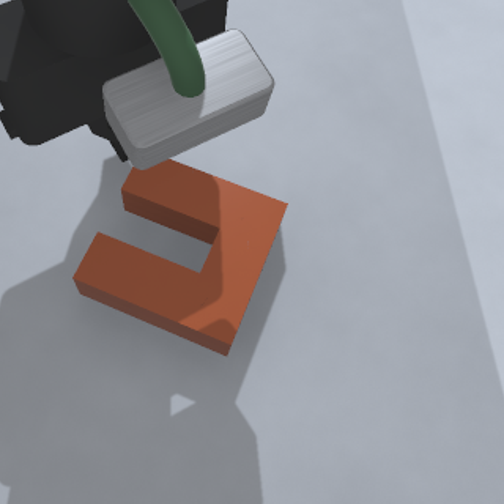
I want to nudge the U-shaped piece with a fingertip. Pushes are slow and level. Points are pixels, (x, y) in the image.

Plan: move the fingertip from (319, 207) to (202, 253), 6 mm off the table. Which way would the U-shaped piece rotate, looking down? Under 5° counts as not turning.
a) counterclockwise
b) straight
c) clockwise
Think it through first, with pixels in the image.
In the image, it goes mostly left.
The center of mass is at (190, 251). Projected to the push's height, it's at (189, 256).
The push's line passes through the center of mass.
Pushing left, through the center of mass, slides it with almost no turn.
Answer: b
